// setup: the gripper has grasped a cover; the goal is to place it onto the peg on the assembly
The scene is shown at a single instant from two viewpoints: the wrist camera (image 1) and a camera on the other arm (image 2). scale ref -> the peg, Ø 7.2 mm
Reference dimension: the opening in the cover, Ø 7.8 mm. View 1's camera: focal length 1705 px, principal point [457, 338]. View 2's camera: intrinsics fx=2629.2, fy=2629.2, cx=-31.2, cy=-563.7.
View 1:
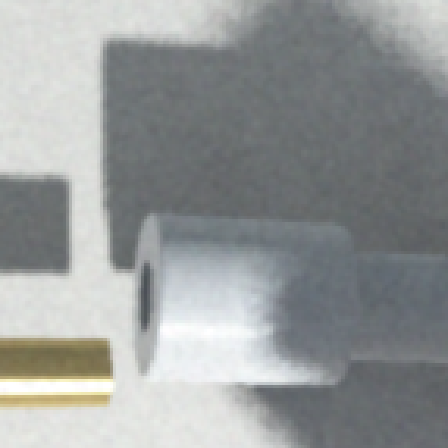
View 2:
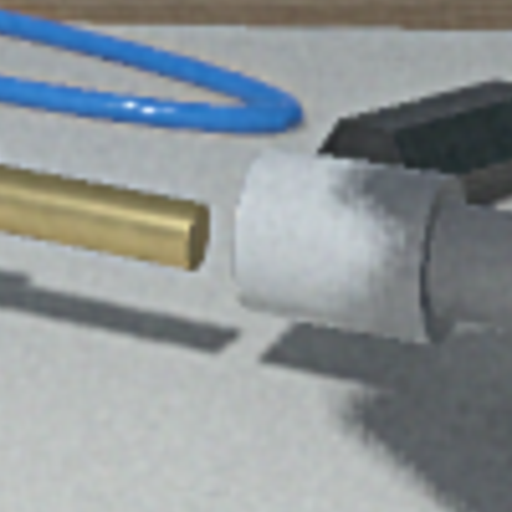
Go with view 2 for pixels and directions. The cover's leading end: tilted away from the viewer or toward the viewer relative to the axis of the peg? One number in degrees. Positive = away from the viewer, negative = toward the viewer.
3

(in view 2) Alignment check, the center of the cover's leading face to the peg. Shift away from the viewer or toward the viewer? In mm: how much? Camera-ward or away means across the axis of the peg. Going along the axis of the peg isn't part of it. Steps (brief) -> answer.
View 2: leading end at [260, 229], peg at [199, 237]
View 1: leading end at [145, 297], peg at [105, 372]
Let g be the gap along the axis, d the offset away from view 2's camera, and s the offset downward in view 2
s ≈ -2.0 mm
In view 2 it looks 6.4 mm out along the axis: 0.95 g + 0.31 d = 6.4
In view 1 it looks -7.8 mm across the axis (down is positive): -0.96 d + 0.28 s = -7.8
Solving: g = 4.3 mm, d = 7.5 mm
So: Toward, 7.5 mm
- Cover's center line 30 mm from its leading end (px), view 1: [417, 308]
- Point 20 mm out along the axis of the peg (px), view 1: [291, 371]
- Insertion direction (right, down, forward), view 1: [-0.92, 0.00, -0.38]
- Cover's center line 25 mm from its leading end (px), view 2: [485, 266]
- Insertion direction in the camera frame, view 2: [-0.91, -0.06, 0.42]
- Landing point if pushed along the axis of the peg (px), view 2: [223, 222]
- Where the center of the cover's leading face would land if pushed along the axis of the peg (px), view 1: [104, 296]

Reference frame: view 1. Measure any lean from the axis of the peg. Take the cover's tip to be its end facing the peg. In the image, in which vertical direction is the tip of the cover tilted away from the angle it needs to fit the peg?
Up

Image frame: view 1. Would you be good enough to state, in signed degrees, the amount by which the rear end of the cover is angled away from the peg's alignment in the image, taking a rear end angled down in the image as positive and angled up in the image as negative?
+2°
